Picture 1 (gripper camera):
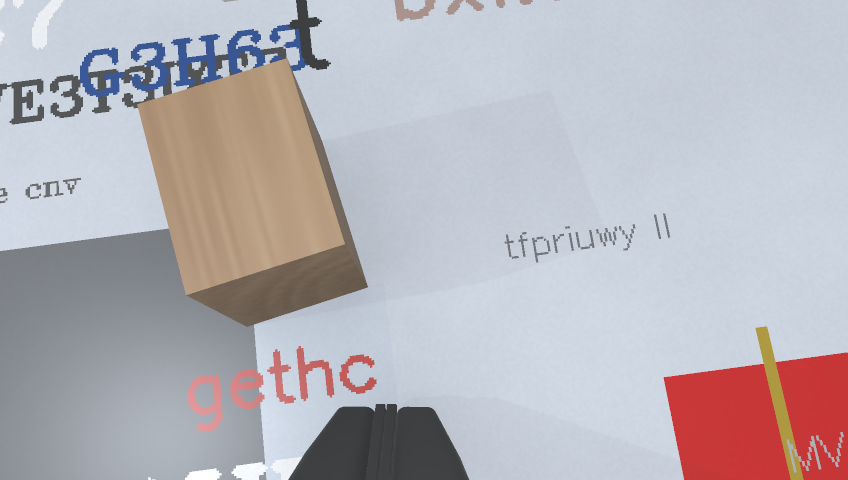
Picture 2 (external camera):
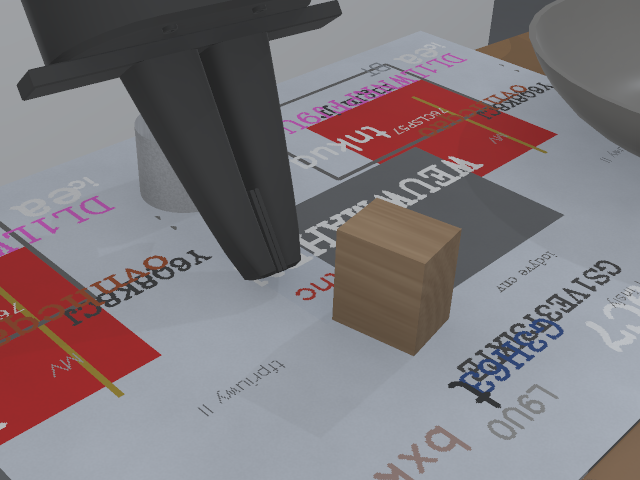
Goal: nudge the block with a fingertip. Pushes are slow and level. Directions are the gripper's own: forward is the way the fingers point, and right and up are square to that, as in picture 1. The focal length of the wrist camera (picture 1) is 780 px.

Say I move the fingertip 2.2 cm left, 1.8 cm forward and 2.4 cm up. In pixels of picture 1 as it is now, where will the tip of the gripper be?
[275, 268]

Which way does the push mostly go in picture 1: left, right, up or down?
up

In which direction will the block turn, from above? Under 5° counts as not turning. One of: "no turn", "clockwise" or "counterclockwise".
clockwise

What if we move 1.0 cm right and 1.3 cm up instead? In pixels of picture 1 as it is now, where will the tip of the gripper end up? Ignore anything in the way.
[441, 375]
